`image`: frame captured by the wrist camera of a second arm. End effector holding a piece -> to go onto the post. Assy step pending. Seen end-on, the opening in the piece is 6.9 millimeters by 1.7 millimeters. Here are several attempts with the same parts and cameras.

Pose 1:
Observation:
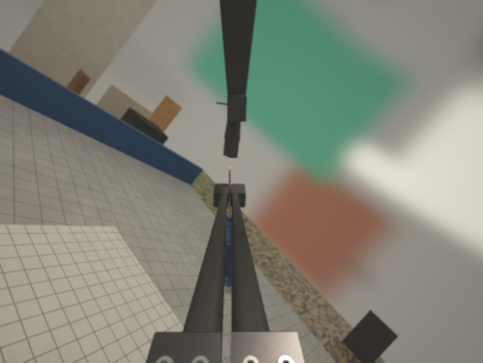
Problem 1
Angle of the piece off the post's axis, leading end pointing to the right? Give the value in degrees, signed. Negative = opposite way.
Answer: -5
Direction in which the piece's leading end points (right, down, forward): [-0.11, 0.97, 0.20]

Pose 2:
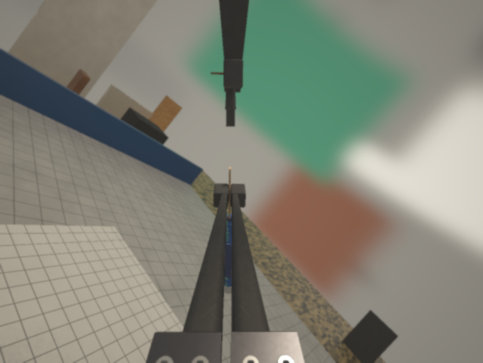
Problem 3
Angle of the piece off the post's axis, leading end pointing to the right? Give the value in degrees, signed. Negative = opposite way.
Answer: 0
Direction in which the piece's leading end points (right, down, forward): [-0.02, 0.97, 0.22]

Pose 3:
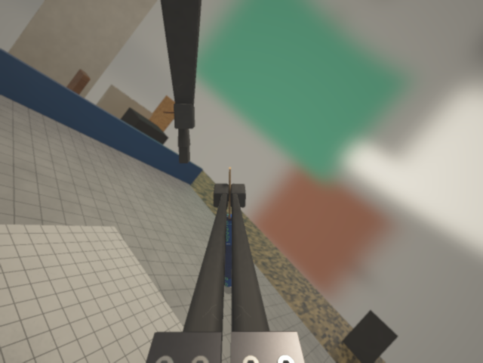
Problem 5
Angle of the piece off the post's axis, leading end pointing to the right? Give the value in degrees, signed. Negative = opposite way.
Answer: 0
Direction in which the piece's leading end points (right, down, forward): [-0.02, 0.97, 0.23]

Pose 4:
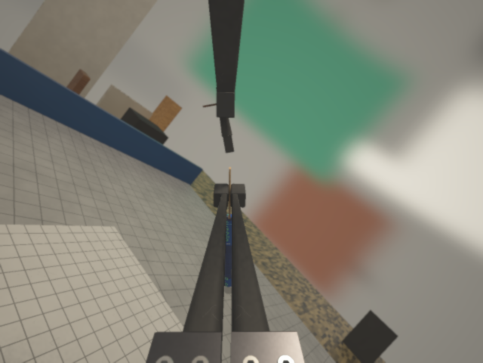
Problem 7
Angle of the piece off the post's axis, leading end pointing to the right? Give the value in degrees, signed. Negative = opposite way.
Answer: 10
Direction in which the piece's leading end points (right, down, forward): [0.17, 0.98, 0.13]

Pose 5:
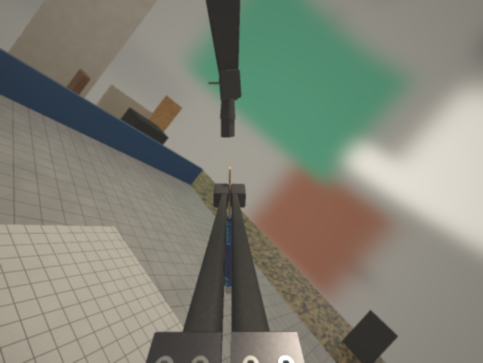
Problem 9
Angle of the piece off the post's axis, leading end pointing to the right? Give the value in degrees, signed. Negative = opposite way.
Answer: 0
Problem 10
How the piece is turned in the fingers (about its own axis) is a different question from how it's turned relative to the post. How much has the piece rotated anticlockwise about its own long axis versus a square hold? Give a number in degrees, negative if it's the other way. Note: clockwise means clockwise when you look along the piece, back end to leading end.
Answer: -22
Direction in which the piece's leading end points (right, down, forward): [-0.02, 0.97, 0.22]

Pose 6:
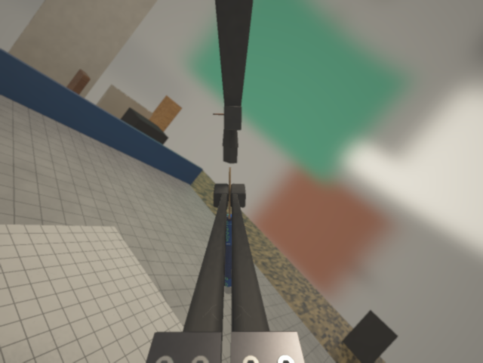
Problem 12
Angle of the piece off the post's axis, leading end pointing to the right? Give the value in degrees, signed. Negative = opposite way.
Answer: 0
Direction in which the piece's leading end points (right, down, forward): [-0.02, 0.97, 0.22]

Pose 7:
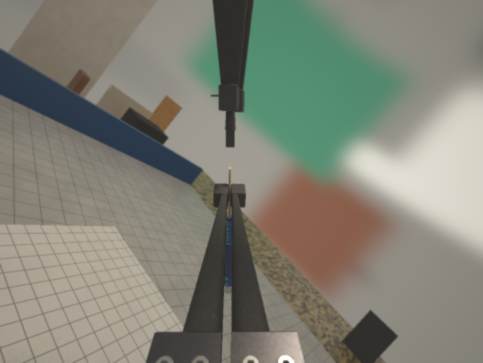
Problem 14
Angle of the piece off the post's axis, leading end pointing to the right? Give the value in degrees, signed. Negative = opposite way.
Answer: 0
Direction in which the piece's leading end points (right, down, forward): [-0.01, 0.98, 0.22]

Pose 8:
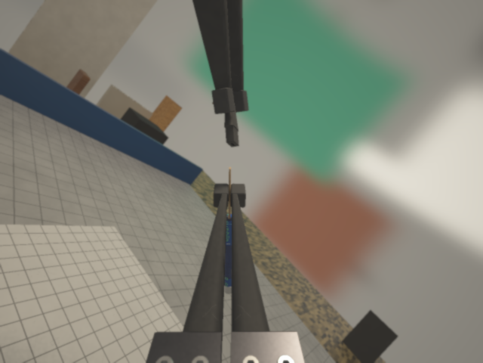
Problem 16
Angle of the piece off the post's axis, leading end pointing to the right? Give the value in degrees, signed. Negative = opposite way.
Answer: 5
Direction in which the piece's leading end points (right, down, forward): [0.07, 0.98, -0.19]
